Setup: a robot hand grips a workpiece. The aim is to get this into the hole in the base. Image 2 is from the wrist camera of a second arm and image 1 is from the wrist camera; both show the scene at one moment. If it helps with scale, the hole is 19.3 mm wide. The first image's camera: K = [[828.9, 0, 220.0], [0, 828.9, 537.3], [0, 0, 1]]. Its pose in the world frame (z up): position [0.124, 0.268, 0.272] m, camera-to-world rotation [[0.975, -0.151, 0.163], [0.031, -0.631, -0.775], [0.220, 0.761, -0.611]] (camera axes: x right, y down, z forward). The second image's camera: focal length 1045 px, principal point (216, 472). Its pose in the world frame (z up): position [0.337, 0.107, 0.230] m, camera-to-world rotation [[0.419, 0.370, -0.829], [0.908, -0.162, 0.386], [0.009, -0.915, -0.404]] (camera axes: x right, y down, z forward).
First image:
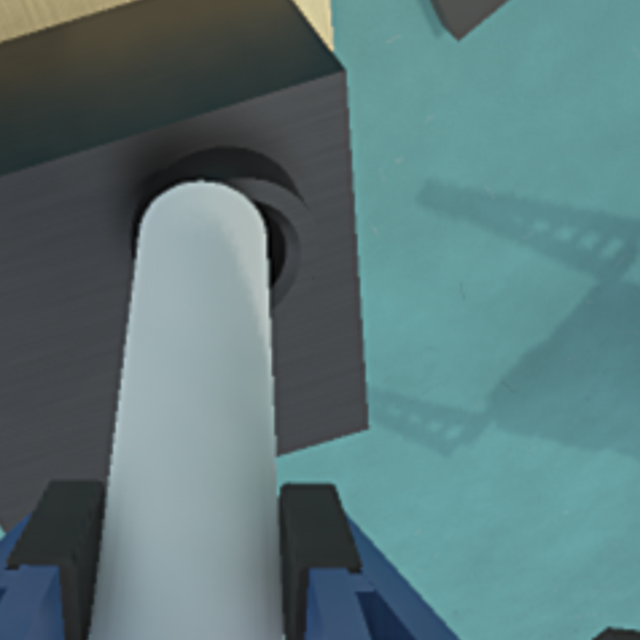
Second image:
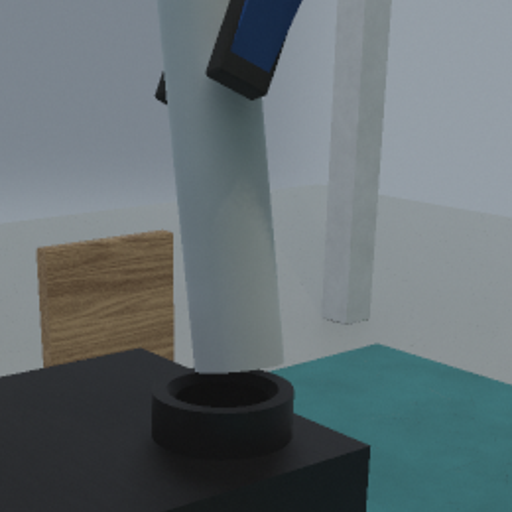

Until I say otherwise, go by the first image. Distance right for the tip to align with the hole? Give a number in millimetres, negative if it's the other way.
2.7
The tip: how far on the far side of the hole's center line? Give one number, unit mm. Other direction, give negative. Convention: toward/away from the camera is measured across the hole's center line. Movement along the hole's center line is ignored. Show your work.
The first image: tip at (202, 242), hole at (231, 267)
The second image: tip at (239, 366), hole at (222, 388)
Let g be the gap along the axis, d the offset away from the first image's camera, and s the offset to the right in the first image
s ≈ -2.7 mm
In the first image it looks -5.1 mm out along the axis: 0.58 g + 0.81 d + 0.01 s = -5.1
In the second image it looks 4.6 mm out along the axis: 0.94 g - 0.24 d - 0.23 s = 4.6
Solving: g = 2.2 mm, d = -7.9 mm
Answer: -7.9
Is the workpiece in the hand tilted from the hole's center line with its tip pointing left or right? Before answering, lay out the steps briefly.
Tip at (202, 242)
50 mm back along its center line: (193, 490)
If it were straight, that would be at (293, 480)
The difference has a component of 95.7 px left
At about 8.8 px/mm, that's 95.7 / 8.8 = 10.9 mm
Its rear end leans asin(10.9 / 50) = 13° that way, so its tip points right
Answer: right
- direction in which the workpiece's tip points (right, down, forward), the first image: [0.01, -0.78, 0.62]
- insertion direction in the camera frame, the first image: [-0.22, -0.76, 0.61]
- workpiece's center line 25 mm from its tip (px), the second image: (228, 245)
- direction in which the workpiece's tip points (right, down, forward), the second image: [0.10, 0.97, 0.21]
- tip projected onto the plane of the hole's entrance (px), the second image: (239, 376)
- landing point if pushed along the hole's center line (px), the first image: (199, 234)
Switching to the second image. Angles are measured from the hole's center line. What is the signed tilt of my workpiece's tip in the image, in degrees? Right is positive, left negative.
6°
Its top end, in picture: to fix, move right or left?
right
